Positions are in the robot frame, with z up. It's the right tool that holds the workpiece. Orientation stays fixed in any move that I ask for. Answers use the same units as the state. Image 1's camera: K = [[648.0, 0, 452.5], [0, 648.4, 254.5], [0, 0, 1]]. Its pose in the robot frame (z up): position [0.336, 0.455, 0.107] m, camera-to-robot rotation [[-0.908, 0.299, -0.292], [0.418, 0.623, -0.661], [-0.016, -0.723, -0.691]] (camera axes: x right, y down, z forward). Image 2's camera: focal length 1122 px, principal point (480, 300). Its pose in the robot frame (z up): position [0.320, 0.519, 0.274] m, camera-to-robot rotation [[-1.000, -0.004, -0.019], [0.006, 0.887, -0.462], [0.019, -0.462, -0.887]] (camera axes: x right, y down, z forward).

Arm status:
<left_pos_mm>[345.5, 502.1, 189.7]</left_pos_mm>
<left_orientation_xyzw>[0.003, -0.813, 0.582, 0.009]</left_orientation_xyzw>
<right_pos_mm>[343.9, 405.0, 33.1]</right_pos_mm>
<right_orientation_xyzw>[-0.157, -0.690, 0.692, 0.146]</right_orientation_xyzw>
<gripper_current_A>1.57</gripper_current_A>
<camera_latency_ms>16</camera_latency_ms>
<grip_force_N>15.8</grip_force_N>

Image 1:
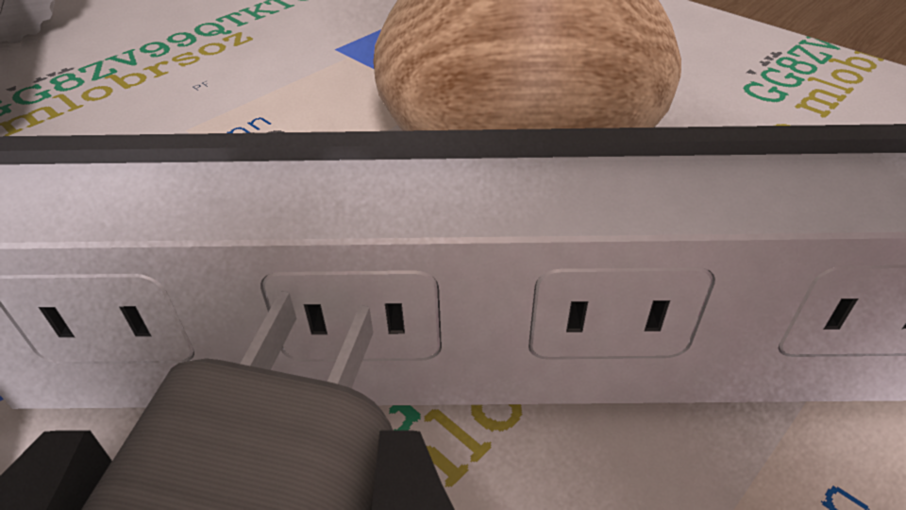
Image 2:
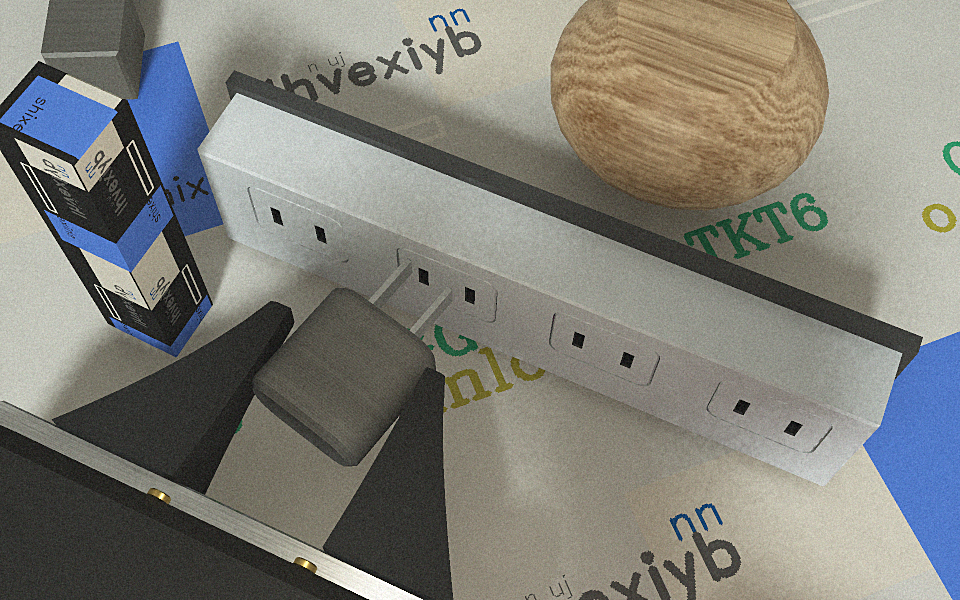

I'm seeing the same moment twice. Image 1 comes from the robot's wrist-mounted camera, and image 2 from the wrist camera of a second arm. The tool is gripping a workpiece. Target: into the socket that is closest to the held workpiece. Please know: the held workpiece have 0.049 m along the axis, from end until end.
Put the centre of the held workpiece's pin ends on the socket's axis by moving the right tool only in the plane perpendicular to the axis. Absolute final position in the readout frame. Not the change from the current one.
[340.7, 406.5, 28.8]

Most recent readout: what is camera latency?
16 ms
